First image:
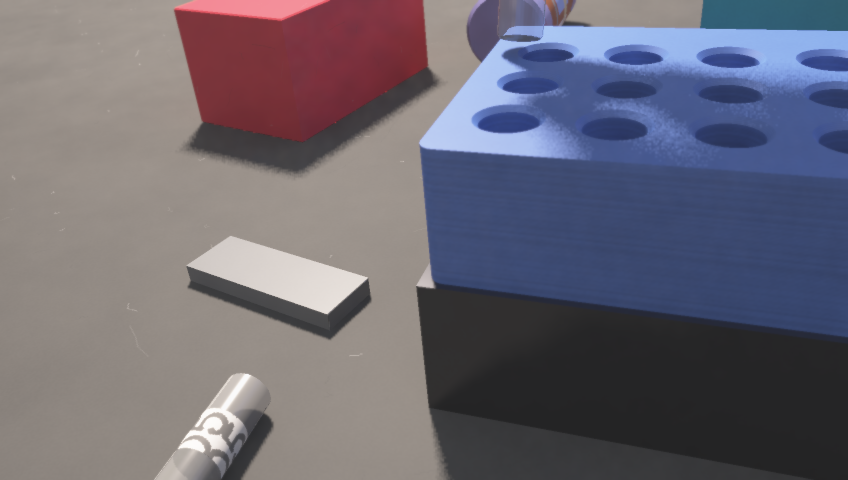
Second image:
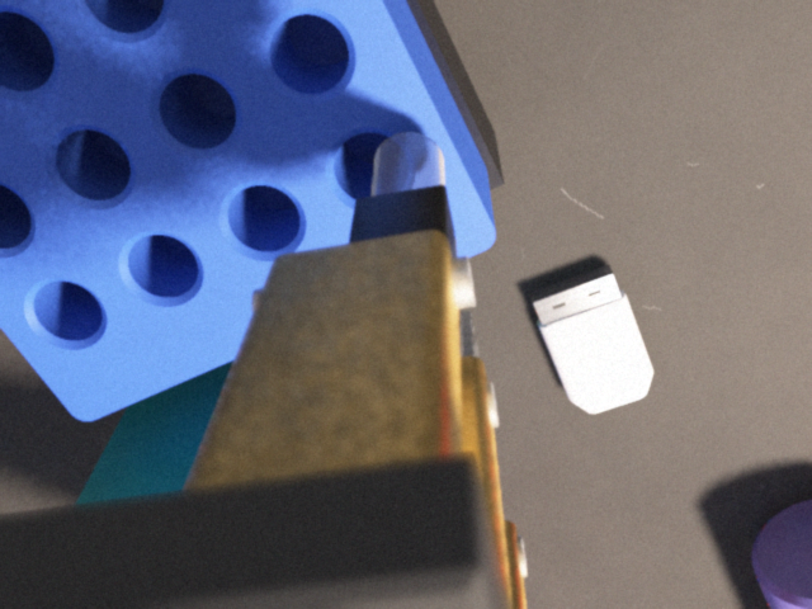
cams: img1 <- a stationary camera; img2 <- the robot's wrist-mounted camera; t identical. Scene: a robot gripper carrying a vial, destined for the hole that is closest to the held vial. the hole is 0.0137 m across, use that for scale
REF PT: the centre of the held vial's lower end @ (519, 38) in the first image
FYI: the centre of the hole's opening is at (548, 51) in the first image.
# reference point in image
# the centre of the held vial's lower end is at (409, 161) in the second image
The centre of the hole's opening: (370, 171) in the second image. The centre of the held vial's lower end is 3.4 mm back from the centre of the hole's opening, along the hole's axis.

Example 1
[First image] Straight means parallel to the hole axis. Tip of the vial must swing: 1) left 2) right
2

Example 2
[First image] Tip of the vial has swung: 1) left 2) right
1

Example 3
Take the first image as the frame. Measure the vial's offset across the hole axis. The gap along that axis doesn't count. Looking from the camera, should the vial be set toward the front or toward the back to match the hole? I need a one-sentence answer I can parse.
It should be set toward the front.

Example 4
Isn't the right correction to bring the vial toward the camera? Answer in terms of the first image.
Yes

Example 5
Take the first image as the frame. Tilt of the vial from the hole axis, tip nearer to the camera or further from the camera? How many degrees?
Nearer, 7 degrees

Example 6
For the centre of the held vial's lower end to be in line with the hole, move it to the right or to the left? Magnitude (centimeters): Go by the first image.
Right, 0.75 cm

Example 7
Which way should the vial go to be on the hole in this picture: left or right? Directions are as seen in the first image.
right

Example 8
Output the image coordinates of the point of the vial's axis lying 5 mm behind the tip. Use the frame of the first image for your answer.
(521, 19)

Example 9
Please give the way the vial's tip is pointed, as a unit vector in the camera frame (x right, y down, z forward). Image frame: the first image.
[-0.01, 0.91, 0.42]

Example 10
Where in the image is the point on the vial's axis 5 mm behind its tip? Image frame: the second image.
(408, 175)

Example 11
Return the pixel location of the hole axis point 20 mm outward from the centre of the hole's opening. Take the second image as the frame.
(362, 213)

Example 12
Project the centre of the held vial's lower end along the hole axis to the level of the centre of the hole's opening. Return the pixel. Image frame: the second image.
(409, 155)

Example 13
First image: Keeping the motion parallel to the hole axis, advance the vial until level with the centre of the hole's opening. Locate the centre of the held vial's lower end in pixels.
(520, 50)

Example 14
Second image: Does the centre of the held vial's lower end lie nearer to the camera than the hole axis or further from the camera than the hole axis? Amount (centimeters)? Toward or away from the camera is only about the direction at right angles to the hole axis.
Nearer, 0.41 cm

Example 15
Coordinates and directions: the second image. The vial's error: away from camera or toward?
Toward the camera.
